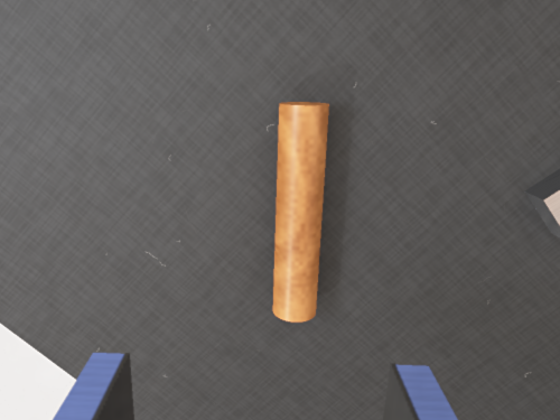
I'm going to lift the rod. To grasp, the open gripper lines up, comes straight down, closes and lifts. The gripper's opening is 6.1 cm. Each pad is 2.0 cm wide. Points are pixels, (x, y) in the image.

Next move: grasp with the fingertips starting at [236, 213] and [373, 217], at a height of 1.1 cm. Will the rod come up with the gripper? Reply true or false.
true
